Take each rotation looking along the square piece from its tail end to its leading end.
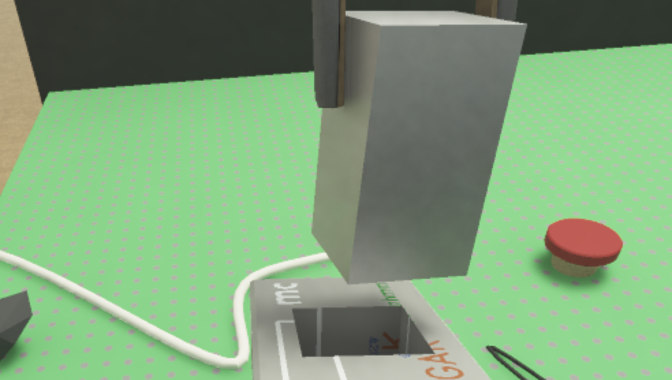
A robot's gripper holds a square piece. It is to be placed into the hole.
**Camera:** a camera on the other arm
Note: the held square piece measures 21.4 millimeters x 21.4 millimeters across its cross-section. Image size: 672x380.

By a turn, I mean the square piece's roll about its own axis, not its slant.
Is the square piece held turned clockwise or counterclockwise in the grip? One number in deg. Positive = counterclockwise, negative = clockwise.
7
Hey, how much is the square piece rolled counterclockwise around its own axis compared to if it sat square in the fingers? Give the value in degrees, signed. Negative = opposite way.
7
